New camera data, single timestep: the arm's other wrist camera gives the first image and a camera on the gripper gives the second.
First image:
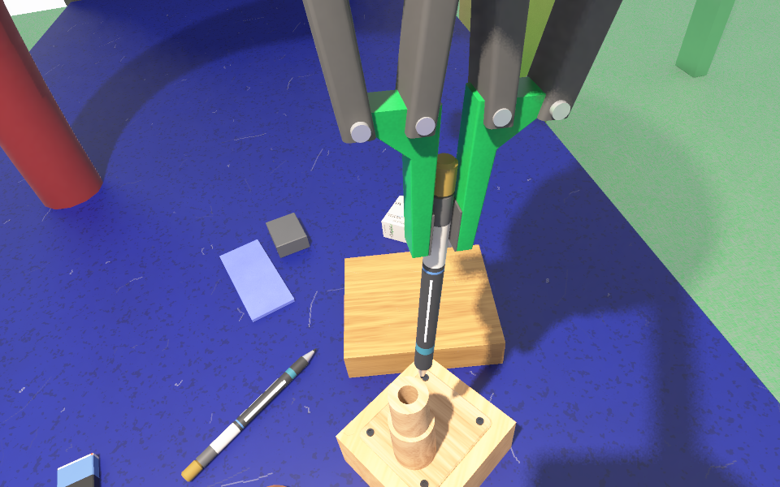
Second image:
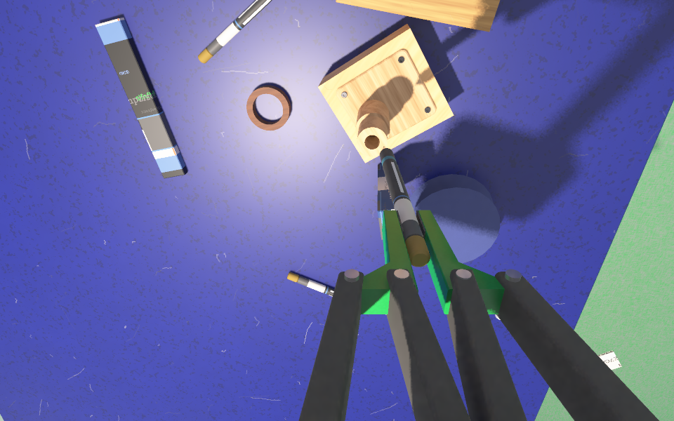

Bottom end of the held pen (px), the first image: (421, 378)
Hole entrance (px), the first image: (407, 394)
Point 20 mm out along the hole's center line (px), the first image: (404, 370)
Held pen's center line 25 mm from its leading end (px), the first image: (425, 343)
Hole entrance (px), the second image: (372, 142)
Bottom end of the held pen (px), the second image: (383, 147)
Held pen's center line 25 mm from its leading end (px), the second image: (389, 163)
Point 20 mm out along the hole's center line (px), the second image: (371, 154)
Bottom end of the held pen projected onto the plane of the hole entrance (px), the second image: (383, 141)
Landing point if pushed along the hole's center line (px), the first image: (422, 389)
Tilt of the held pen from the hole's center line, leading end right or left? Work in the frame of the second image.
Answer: Left
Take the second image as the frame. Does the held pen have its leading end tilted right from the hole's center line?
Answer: No
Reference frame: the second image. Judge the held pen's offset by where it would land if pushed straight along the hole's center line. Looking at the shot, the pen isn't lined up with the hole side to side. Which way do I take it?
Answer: Left
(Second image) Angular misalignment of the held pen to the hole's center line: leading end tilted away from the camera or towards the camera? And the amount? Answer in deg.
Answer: 0°
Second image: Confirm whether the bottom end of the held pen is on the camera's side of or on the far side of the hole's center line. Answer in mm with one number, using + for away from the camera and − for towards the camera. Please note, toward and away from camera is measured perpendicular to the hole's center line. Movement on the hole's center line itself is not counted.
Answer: 0
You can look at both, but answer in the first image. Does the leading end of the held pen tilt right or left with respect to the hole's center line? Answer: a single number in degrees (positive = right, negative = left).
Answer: -6
